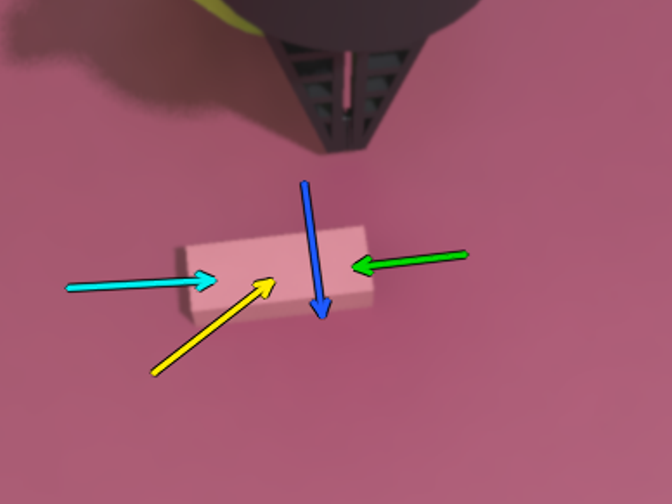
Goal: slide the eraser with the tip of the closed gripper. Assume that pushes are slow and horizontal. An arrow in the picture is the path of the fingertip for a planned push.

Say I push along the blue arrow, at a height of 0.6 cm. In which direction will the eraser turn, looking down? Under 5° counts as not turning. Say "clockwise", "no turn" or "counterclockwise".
clockwise
